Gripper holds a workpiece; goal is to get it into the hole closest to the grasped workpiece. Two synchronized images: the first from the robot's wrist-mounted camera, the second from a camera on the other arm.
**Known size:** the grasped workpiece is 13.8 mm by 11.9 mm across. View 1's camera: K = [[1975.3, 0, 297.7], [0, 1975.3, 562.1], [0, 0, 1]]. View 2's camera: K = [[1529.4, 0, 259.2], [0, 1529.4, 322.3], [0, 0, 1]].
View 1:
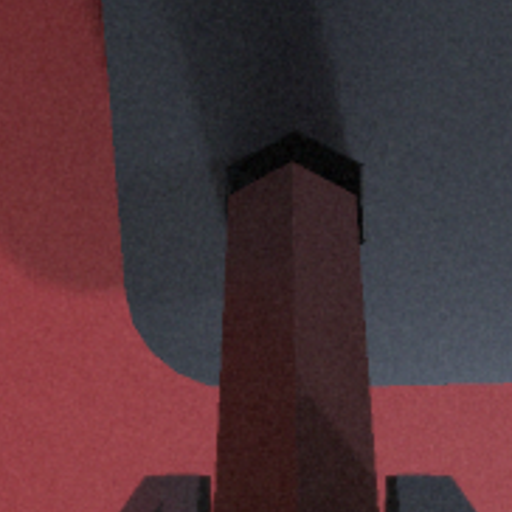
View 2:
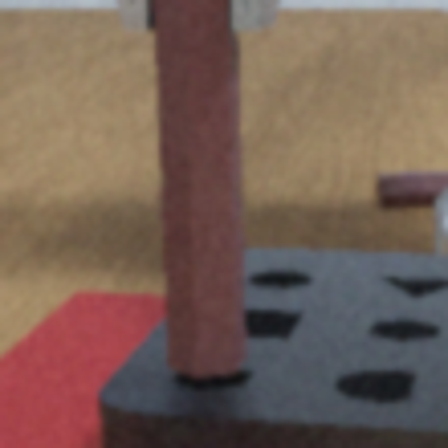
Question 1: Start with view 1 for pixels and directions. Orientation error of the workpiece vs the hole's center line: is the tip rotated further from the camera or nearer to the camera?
Nearer

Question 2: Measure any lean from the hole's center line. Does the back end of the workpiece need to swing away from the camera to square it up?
No

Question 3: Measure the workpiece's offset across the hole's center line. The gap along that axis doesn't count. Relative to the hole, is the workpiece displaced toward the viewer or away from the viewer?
Away from the viewer

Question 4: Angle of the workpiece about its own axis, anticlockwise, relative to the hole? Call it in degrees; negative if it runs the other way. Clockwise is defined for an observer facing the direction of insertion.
-1.4
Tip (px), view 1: [292, 229]
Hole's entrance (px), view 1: [295, 205]
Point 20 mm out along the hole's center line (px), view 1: [297, 297]
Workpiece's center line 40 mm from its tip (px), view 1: [295, 456]
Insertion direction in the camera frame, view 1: [-0.01, -0.55, 0.84]
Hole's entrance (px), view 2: [211, 376]
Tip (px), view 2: [207, 363]
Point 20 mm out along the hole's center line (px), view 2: [209, 262]
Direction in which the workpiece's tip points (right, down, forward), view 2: [0.02, 0.95, 0.32]
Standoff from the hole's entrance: 2.7 mm
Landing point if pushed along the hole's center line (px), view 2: [207, 378]
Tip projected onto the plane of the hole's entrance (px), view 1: [291, 217]
